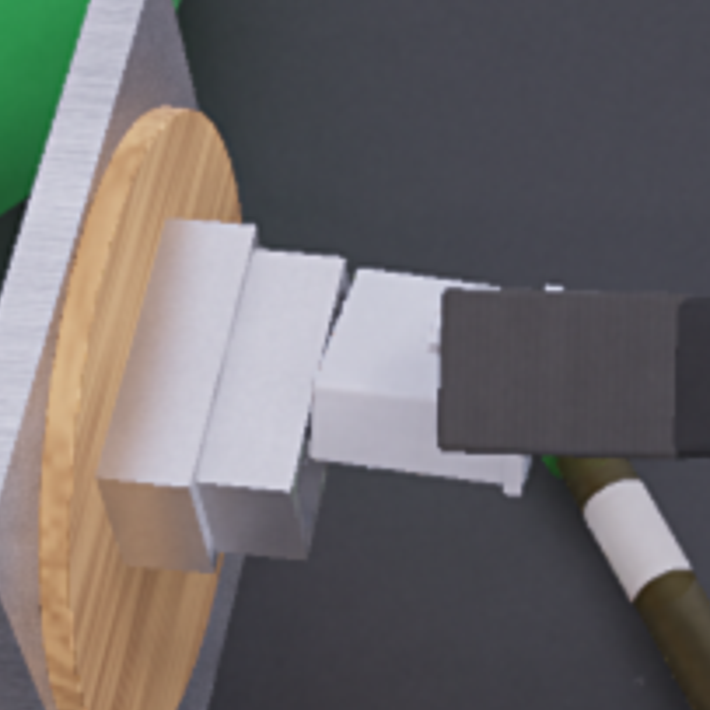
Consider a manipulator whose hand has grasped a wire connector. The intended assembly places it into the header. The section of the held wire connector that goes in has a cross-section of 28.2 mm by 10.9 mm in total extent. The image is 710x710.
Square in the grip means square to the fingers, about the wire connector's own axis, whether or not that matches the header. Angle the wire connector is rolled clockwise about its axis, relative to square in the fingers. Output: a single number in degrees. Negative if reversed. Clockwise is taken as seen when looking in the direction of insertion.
-30.3
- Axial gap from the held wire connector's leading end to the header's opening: 0.7 mm
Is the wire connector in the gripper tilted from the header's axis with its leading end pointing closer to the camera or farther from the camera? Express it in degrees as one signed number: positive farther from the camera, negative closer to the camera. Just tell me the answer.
-2.8
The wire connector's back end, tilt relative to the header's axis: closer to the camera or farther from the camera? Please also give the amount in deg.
Farther, 2.8°
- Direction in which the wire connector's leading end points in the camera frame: [-0.99, -0.13, -0.02]
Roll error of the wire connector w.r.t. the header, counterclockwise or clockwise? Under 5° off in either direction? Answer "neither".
Clockwise
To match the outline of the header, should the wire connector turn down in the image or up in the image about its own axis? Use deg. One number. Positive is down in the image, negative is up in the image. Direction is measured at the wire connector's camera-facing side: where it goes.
25.7
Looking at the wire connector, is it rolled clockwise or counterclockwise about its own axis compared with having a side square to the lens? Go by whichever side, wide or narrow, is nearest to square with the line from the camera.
Counterclockwise
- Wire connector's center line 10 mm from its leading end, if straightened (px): [417, 369]
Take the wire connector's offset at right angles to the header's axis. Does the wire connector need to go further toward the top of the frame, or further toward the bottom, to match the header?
Further toward the bottom
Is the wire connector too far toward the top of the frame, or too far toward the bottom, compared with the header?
Too far toward the top
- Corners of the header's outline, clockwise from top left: [343, 283], [353, 337], [308, 535], [296, 484]
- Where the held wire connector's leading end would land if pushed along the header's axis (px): [328, 360]
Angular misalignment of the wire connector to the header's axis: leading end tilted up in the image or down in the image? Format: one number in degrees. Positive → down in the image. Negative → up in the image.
-2.0
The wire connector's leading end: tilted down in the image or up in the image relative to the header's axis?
Up
